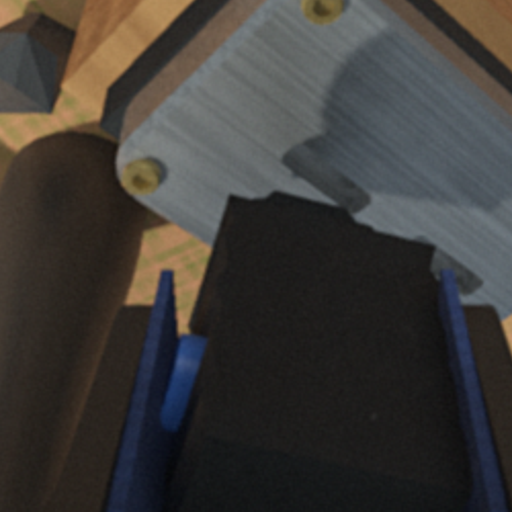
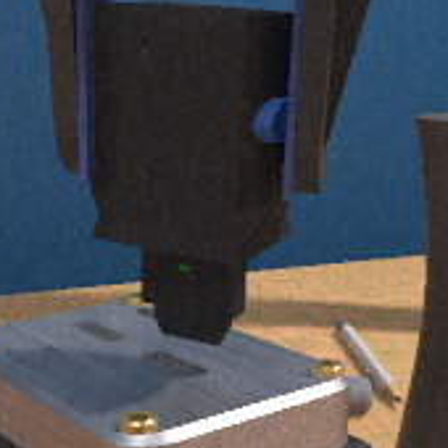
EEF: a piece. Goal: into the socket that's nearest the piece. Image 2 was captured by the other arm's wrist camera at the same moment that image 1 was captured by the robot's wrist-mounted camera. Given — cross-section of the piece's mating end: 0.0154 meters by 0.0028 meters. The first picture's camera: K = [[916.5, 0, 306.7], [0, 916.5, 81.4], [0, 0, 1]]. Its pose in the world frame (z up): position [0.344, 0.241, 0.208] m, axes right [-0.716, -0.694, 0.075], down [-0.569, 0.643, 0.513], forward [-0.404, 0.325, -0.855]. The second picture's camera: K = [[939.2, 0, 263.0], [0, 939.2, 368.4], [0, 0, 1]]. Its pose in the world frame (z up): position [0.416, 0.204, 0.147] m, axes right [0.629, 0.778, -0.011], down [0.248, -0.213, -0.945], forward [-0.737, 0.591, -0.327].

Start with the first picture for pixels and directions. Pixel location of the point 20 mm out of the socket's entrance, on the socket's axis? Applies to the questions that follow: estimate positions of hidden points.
(340, 264)
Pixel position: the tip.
(308, 204)
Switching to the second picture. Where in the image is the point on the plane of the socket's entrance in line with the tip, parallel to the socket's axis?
(192, 362)
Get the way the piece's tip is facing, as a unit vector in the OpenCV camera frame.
[-0.05, 0.91, 0.40]
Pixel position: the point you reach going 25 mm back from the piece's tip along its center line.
(195, 208)
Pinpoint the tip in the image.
(191, 337)
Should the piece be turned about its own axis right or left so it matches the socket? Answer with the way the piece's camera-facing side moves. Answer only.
left
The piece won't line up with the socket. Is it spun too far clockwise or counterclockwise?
It's spun 27° too far counterclockwise.
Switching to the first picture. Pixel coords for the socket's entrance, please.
(327, 179)
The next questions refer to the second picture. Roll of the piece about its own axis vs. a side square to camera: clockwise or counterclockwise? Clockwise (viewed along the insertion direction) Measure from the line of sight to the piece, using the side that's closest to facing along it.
clockwise
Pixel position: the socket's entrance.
(173, 363)
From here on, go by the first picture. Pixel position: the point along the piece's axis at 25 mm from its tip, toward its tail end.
(308, 311)
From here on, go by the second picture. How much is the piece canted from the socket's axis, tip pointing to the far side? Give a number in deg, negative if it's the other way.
5
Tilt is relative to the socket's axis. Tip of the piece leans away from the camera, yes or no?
Yes
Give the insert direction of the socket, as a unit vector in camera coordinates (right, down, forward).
[0.01, 0.95, 0.33]
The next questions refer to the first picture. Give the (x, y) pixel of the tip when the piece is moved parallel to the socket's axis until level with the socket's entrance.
(306, 185)
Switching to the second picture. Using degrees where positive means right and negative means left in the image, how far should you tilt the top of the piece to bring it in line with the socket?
-3°
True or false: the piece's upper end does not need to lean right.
true
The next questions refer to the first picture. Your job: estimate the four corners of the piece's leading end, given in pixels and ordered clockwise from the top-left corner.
(273, 189), (346, 208), (342, 218), (270, 200)
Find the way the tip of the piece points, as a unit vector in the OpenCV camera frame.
[0.00, -0.45, 0.89]
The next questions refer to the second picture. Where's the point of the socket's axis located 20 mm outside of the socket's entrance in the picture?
(169, 260)
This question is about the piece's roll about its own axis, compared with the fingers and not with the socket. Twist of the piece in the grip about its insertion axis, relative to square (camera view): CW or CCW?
CW
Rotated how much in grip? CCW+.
-17°
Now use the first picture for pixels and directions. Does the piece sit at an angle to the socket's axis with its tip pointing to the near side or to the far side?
far side
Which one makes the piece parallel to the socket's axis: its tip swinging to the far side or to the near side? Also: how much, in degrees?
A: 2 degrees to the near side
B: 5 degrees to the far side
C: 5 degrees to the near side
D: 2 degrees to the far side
C
